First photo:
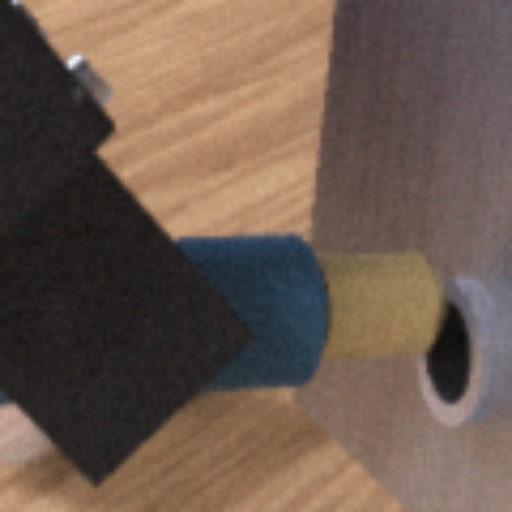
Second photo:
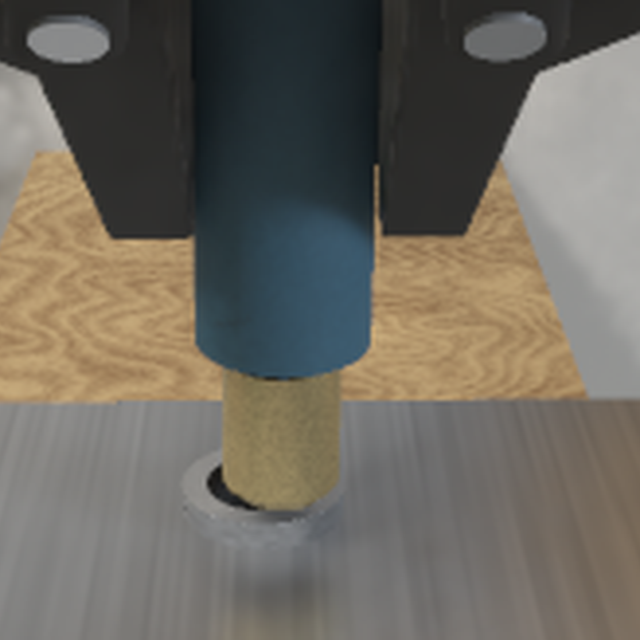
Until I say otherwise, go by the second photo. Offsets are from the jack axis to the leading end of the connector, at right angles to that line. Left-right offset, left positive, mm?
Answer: -1.4 mm
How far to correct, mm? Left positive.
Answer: 1.4 mm
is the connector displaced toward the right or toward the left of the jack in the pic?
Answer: toward the right
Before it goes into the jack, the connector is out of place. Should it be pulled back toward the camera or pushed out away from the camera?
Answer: Pushed out
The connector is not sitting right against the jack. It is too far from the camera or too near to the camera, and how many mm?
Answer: Too near to the camera, by 4.6 mm.
